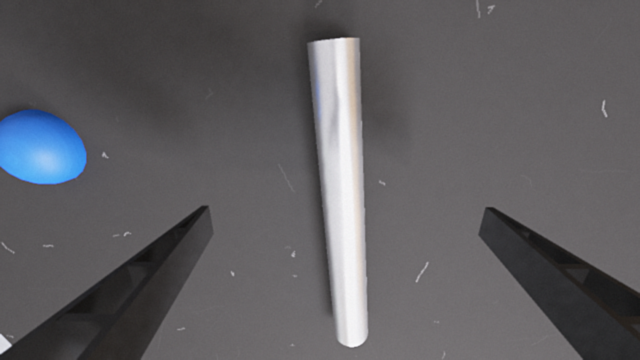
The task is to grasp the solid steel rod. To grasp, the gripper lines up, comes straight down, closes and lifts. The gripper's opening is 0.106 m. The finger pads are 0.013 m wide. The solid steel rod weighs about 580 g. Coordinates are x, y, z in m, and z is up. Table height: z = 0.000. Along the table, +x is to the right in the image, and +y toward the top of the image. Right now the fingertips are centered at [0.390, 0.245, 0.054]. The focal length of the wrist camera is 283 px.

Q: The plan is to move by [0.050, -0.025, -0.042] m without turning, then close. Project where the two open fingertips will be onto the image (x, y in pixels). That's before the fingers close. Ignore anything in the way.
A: [333, 218] and [522, 219]

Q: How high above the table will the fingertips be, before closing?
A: 0.012 m

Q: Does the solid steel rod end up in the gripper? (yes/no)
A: no
